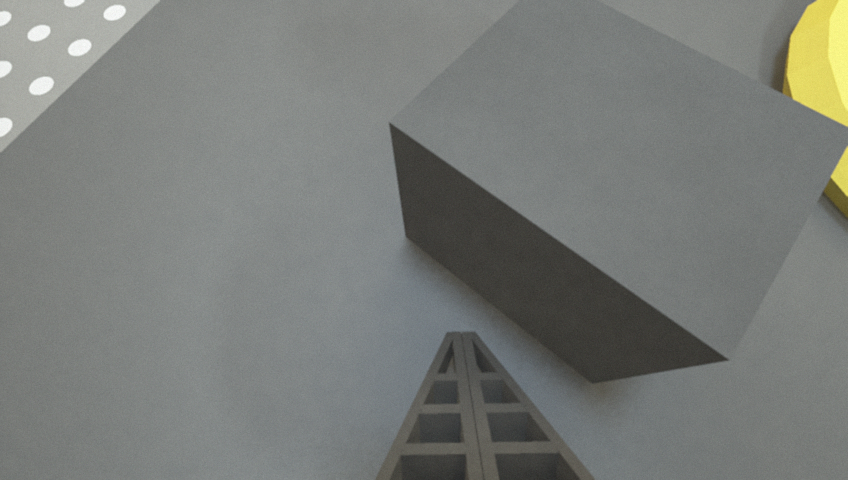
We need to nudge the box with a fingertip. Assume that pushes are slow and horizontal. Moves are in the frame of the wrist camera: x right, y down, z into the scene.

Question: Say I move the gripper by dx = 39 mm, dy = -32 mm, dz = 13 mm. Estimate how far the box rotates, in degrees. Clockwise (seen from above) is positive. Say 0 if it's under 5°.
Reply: -20
